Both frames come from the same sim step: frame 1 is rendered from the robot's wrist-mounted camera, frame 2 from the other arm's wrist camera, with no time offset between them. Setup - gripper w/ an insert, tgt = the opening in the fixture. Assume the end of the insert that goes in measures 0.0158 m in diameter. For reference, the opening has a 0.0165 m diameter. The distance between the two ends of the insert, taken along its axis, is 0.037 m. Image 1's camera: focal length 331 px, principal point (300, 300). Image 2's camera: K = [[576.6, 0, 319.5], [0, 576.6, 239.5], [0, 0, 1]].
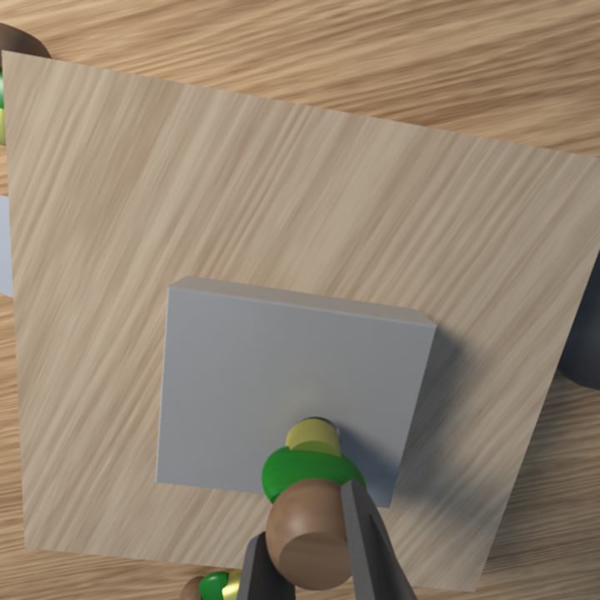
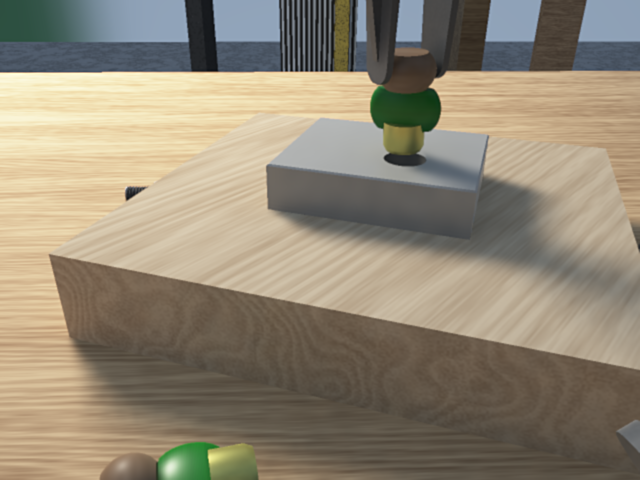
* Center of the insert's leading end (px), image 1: (312, 438)
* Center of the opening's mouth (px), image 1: (315, 440)
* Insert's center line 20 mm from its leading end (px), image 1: (314, 492)
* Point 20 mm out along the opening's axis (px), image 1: (320, 491)
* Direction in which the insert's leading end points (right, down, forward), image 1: [0.01, -0.26, 0.97]
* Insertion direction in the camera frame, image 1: [-0.02, -0.24, 0.97]
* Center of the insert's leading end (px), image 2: (403, 148)
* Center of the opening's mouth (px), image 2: (404, 158)
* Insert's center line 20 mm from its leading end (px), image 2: (405, 97)
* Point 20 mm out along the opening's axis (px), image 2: (409, 107)
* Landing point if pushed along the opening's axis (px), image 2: (402, 156)
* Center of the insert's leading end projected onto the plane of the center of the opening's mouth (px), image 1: (311, 432)

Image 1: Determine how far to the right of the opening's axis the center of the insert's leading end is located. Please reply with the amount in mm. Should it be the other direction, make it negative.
-1

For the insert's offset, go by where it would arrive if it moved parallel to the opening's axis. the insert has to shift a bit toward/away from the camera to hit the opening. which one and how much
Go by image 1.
away, 3 mm

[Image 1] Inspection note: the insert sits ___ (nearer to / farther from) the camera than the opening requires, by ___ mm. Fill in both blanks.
Nearer to, 3 mm

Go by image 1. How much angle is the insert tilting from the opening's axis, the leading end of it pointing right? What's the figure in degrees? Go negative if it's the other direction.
2

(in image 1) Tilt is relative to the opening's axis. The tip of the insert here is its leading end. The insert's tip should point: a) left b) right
a

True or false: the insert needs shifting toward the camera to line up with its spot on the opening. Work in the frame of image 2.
True

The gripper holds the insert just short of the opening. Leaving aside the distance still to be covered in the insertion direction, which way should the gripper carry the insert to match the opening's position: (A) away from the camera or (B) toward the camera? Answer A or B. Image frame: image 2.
B

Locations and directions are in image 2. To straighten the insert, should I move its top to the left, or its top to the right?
Top to the right
